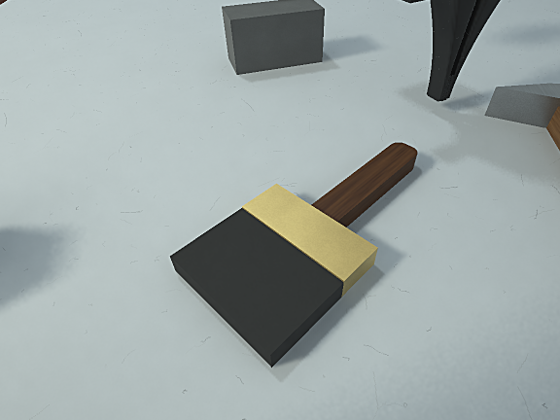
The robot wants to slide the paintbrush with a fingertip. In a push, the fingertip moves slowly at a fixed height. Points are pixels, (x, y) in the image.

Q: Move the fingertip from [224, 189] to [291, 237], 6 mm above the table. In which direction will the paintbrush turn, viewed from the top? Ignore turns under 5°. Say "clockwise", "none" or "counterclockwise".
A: counterclockwise
